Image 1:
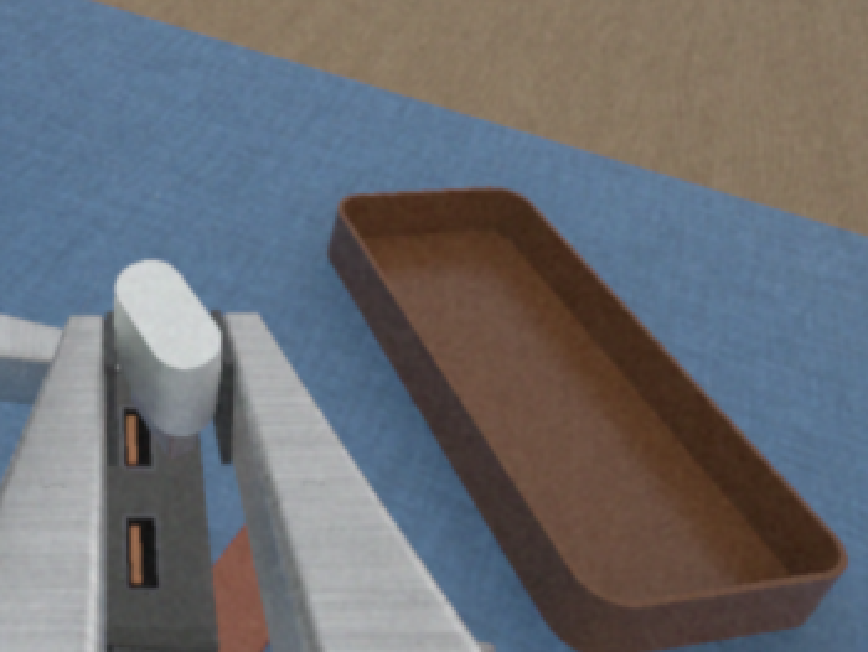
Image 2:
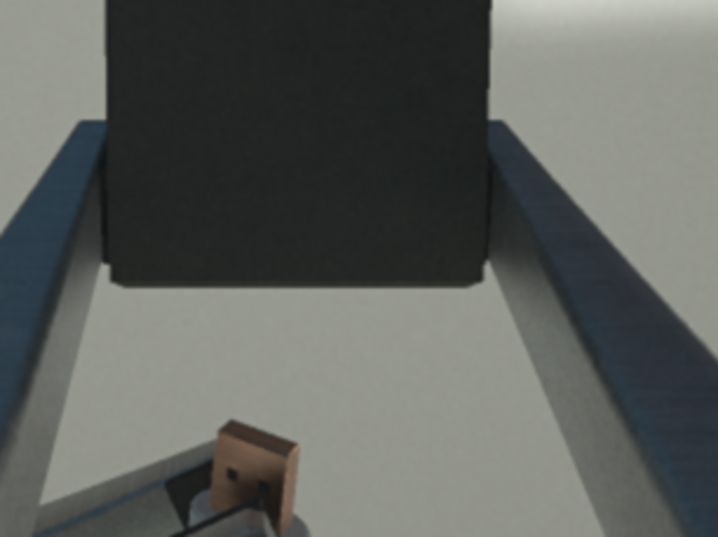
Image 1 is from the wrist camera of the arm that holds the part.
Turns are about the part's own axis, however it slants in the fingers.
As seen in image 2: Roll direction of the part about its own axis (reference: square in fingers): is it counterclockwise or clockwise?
Clockwise
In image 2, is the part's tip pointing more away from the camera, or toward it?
Toward
